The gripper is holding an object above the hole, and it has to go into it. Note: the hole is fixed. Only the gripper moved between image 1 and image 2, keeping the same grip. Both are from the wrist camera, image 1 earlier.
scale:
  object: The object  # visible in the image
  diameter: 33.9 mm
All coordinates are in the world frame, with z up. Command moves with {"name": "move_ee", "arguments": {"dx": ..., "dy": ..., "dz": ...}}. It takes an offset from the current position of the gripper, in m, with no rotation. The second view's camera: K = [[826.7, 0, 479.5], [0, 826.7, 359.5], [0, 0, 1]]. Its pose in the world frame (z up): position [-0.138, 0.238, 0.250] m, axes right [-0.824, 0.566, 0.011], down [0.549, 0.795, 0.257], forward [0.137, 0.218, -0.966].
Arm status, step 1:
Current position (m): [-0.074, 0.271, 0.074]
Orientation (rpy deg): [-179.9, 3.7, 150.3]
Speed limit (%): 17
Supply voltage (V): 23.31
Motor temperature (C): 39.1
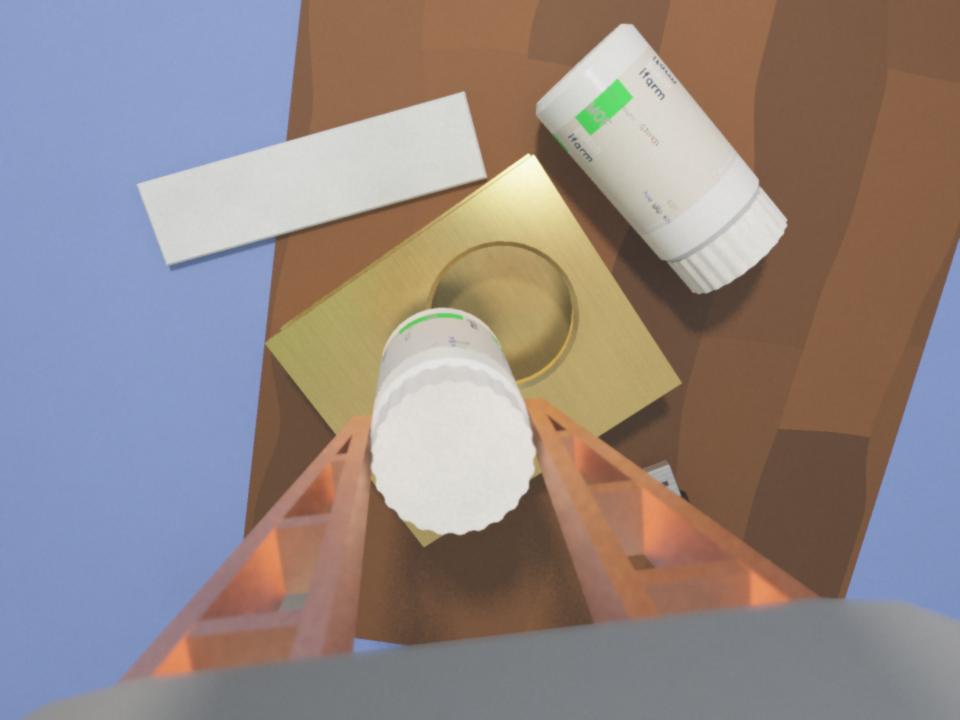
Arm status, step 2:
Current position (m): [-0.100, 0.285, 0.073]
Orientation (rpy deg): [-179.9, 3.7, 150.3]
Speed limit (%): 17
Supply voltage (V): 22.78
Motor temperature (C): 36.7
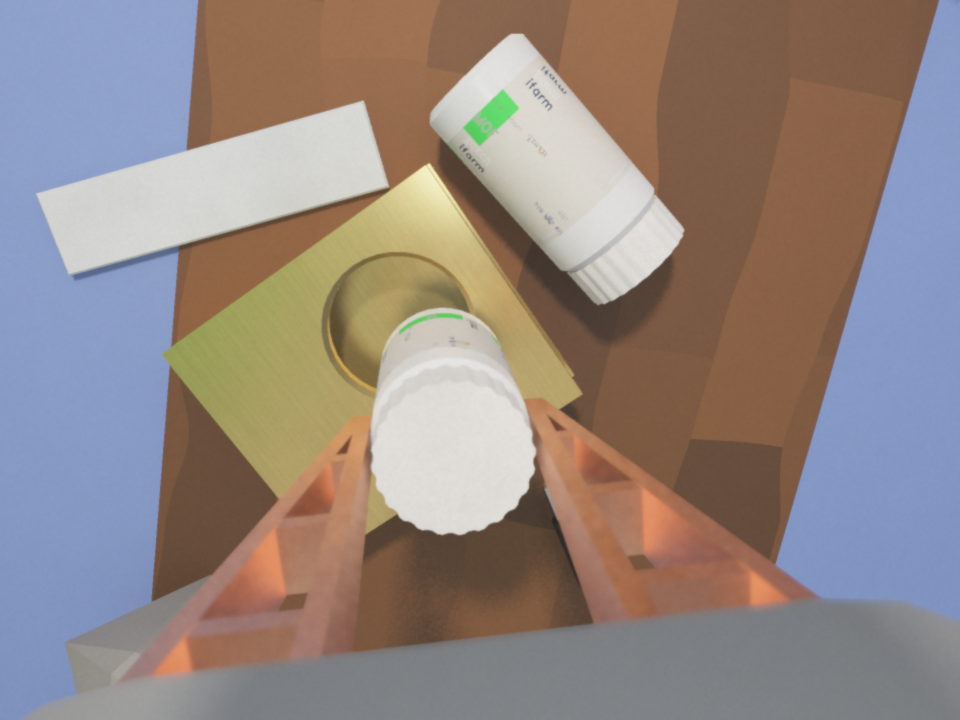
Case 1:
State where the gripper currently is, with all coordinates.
[-0.100, 0.285, 0.073]
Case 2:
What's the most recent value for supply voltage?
22.78 V
